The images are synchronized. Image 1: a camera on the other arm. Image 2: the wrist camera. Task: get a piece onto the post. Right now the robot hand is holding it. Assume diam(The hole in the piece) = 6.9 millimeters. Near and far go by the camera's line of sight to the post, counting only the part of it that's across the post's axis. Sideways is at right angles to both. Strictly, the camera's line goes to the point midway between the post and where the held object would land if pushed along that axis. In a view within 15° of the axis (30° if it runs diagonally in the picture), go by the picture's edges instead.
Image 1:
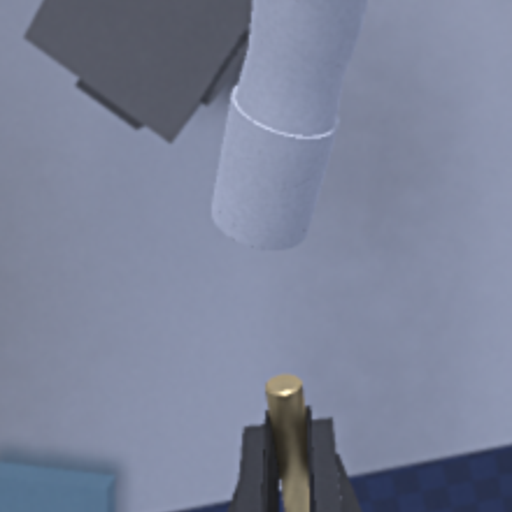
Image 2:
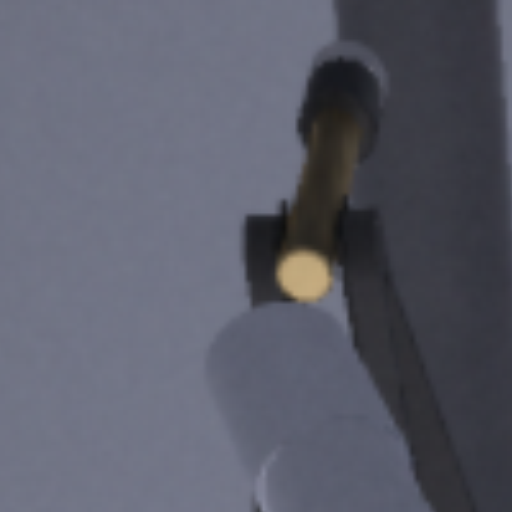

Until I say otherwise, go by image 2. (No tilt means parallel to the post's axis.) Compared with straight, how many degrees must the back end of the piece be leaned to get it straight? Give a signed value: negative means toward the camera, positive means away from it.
-7°
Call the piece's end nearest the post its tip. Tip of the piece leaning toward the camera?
Yes
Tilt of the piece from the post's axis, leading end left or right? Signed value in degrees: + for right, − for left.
-23
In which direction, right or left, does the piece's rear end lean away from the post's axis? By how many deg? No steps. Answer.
right, 23°
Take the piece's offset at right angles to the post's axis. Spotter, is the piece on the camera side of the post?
Yes
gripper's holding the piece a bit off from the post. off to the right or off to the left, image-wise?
to the left
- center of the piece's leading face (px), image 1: [260, 220]
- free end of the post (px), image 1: [283, 382]
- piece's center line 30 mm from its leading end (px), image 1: [304, 28]
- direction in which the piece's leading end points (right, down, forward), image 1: [-0.30, 0.66, 0.69]
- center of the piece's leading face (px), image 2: [278, 363]
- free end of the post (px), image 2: [304, 277]
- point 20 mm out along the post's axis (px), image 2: [288, 348]
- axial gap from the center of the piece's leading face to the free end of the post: 0.0280 m
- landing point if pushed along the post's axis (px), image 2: [301, 261]
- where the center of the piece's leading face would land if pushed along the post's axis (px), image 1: [283, 376]
